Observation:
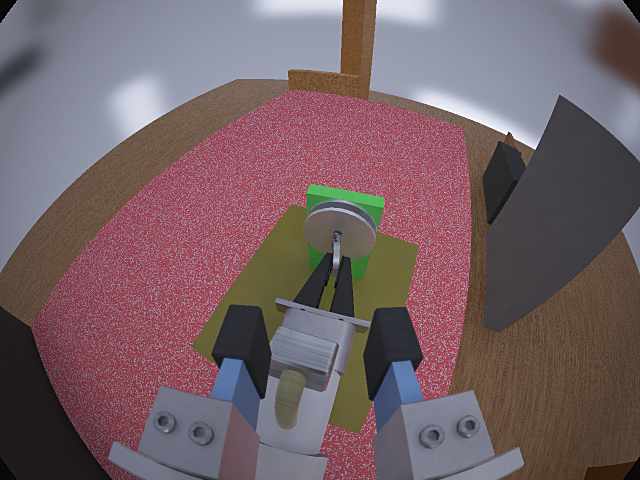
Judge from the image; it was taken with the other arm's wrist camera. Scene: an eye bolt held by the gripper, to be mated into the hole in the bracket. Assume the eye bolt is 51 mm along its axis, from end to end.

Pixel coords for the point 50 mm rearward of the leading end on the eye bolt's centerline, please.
(334, 274)
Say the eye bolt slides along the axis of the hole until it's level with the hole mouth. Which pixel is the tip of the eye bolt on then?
(337, 231)
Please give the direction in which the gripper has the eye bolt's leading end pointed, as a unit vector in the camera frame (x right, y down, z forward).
[0.07, -0.78, 0.62]
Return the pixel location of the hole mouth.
(337, 233)
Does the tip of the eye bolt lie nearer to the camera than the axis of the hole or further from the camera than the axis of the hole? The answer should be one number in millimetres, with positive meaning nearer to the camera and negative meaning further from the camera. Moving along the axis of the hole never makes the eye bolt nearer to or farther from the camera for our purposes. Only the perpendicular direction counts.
5.2
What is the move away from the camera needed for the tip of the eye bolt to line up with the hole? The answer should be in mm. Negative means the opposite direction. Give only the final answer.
5.2
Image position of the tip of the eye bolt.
(336, 235)
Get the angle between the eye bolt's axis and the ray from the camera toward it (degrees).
51 degrees
